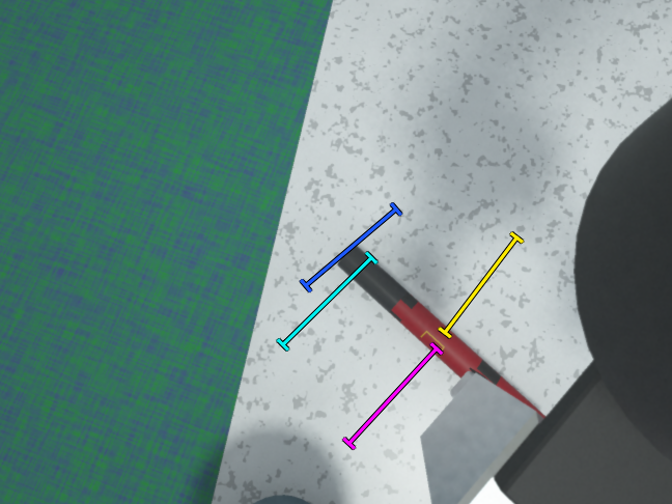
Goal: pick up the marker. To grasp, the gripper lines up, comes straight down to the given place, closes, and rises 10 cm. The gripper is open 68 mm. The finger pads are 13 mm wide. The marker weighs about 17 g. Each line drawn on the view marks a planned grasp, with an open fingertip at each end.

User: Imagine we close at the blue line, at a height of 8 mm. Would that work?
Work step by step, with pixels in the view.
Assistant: Open fingertips: (305, 285) and (396, 209)
Way in: clear.
The fingers overlap it by 8 mm from their tips.
Width at the pads: 16 mm
Once gripped, the pads press on it head-on.
Weight: about 17 g
Center of mass: (438, 338), 68 mm horizontally from the middle of where it's gripped
The pads can hold that.
Answer: Yes.
